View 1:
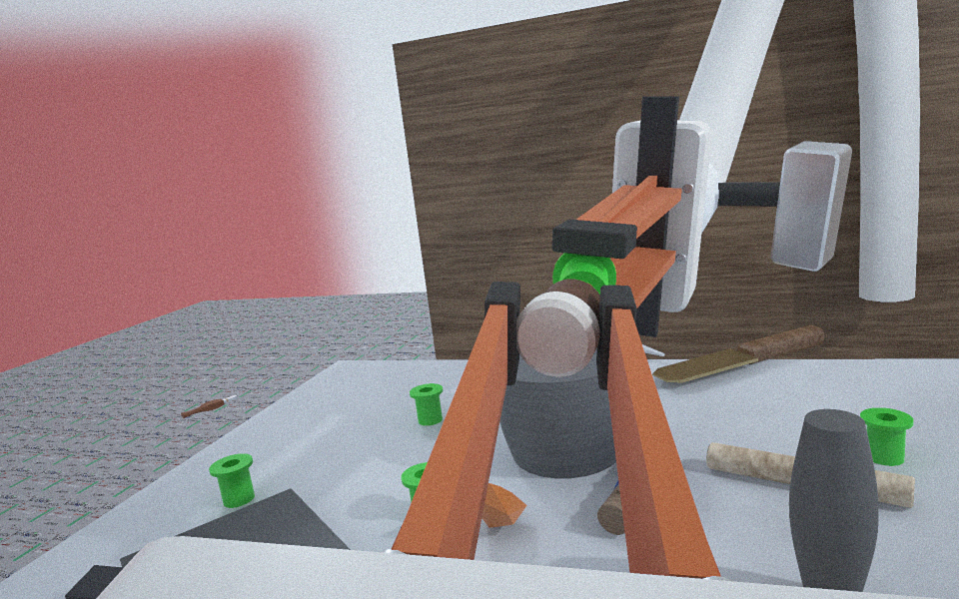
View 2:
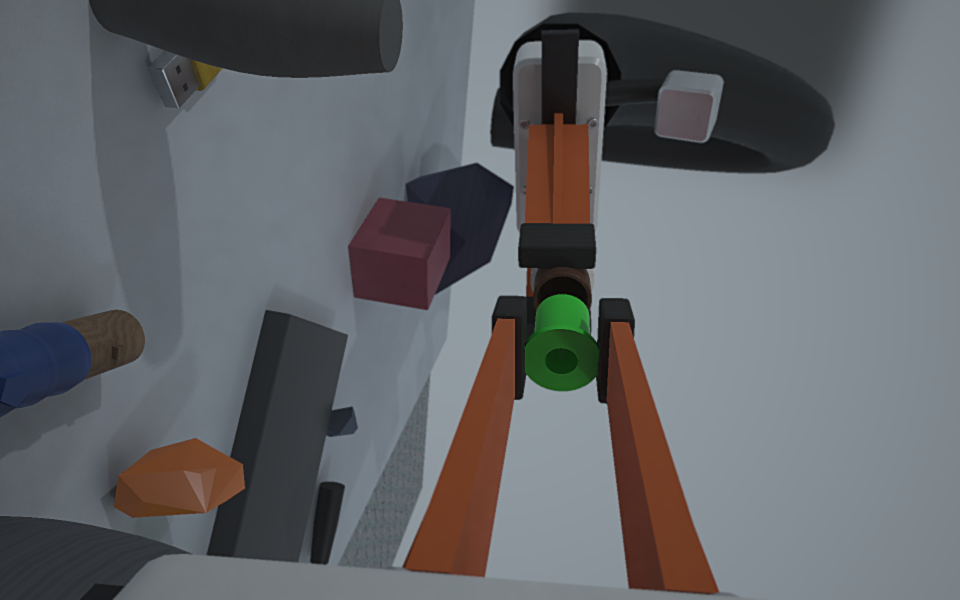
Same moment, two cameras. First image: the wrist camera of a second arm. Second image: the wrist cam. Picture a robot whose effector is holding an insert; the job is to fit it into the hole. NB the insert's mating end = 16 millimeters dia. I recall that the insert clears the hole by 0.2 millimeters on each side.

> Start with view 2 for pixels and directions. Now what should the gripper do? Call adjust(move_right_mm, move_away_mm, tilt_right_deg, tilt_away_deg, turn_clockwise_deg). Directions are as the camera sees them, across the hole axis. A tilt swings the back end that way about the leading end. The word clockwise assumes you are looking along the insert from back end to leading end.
adjust(0.1, 0.0, 1, -10, 0)
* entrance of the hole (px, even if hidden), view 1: (573, 309)
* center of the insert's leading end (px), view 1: (582, 295)
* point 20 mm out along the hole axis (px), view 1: (586, 288)
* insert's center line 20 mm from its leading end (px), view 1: (584, 277)
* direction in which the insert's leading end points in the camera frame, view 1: [-0.18, 0.32, -0.93]
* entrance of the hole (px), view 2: (562, 300)
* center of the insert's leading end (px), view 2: (562, 316)
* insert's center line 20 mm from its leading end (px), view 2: (561, 358)
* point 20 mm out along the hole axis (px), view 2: (562, 327)
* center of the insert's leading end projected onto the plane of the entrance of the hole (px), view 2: (562, 300)
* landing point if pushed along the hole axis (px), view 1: (573, 309)
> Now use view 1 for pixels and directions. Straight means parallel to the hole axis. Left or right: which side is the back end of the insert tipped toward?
Left
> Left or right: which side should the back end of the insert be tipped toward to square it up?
Right
